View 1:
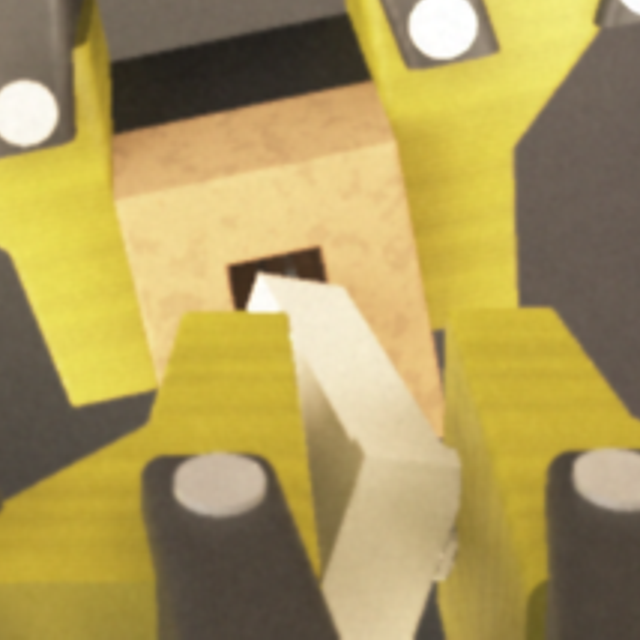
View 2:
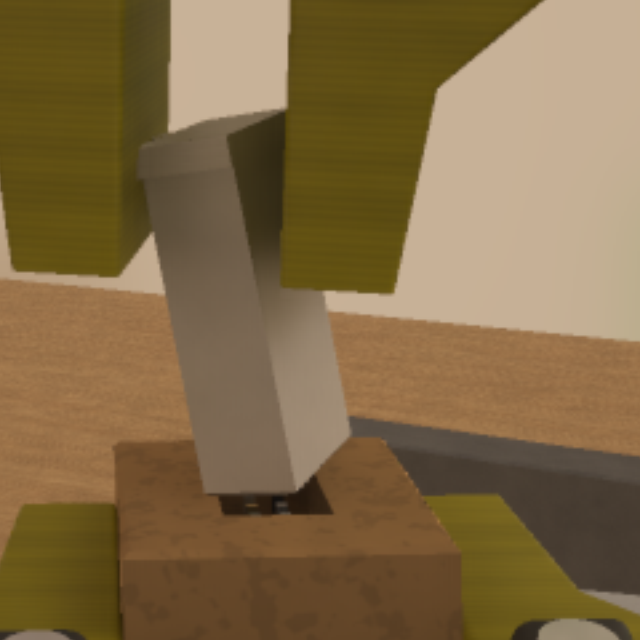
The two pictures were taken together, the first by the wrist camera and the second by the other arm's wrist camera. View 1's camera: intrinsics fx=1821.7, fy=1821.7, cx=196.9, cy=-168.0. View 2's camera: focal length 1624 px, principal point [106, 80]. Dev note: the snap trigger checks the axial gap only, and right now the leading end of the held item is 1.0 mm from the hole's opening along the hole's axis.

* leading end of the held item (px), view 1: [278, 347]
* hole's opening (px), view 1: [287, 324]
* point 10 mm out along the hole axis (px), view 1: [303, 406]
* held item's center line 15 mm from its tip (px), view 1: [343, 469]
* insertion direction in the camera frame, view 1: [-0.06, -0.29, 0.95]
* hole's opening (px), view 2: [268, 487]
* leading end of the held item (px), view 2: [281, 467]
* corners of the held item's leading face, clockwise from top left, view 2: [205, 498], [266, 443], [352, 438], [297, 495]
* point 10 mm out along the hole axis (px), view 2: [266, 340]
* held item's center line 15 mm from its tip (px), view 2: [238, 251]
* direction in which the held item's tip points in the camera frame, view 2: [0.19, 0.98, 0.05]
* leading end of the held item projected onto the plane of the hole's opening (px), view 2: [281, 482]
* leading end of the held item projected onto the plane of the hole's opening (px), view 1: [276, 339]
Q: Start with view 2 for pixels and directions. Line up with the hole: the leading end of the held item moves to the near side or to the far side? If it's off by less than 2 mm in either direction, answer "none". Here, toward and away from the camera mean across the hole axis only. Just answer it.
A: none
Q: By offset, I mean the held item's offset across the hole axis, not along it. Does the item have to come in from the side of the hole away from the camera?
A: Yes
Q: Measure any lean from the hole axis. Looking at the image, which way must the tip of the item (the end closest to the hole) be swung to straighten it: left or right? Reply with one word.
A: left
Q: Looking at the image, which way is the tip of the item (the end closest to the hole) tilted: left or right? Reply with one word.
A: right
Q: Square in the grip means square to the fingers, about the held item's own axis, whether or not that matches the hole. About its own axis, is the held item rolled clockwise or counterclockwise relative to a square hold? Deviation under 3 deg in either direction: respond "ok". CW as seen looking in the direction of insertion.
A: clockwise
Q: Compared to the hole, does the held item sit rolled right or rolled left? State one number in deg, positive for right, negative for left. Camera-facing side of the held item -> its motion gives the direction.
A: -28
